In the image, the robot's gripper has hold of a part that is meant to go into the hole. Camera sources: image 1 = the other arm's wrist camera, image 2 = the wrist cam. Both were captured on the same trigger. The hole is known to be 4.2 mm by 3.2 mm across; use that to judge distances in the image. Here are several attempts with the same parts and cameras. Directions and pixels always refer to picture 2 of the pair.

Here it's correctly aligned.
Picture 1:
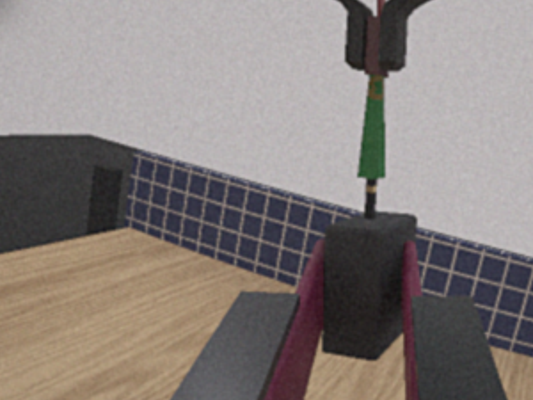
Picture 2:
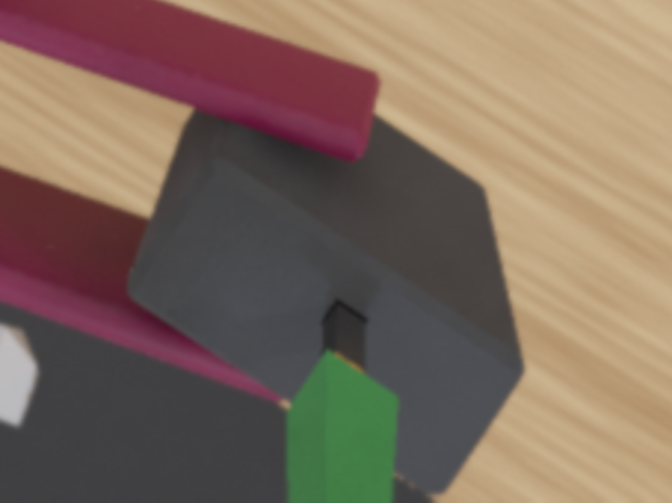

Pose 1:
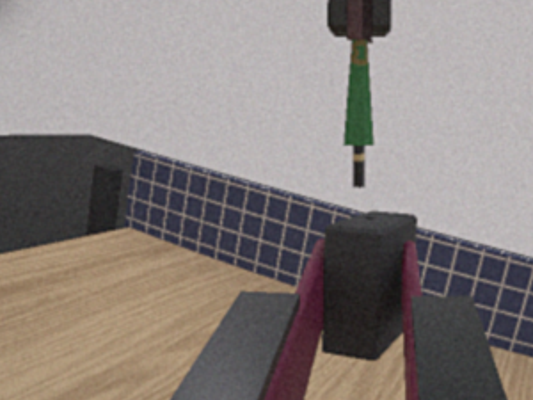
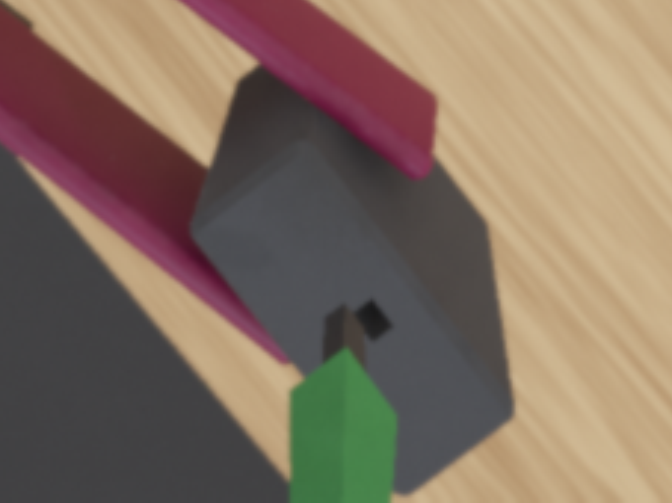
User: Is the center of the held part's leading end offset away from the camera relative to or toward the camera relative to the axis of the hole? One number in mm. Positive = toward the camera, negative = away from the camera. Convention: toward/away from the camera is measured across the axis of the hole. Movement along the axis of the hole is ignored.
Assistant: 6.4

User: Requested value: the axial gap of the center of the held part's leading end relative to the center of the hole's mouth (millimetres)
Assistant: 10.4

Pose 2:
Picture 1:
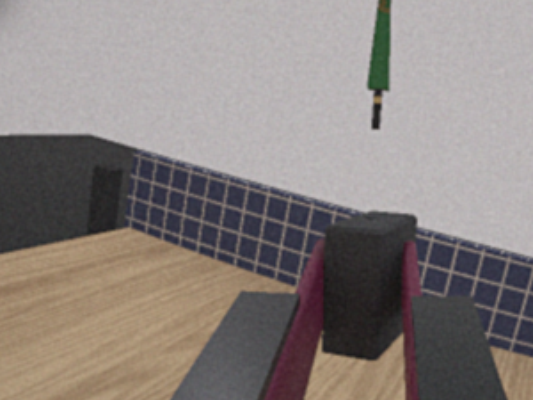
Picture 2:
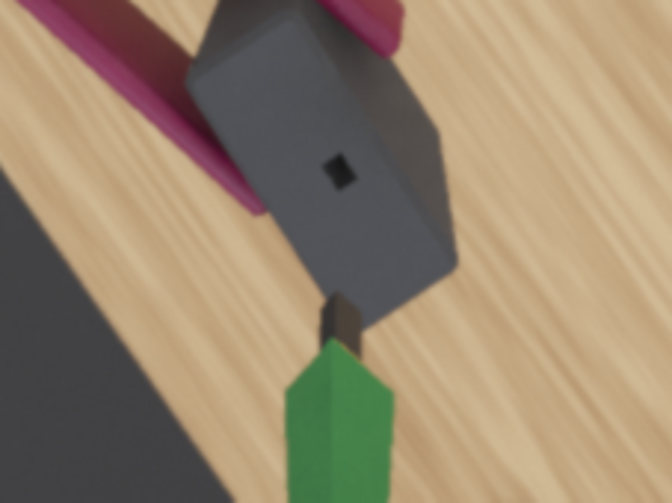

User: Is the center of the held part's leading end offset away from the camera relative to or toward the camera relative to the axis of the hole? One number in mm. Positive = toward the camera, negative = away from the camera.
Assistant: -1.2

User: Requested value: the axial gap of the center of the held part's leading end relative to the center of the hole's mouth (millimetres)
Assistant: 28.8

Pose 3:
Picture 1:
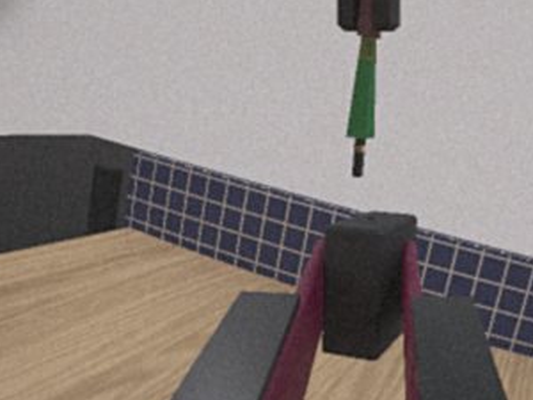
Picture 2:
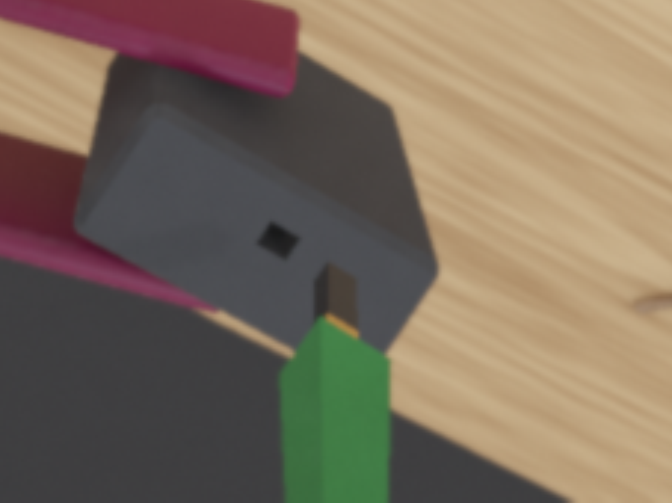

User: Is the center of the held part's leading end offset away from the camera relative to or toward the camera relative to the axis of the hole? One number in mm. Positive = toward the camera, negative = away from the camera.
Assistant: 2.8

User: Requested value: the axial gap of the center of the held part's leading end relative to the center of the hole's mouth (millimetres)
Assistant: 12.9
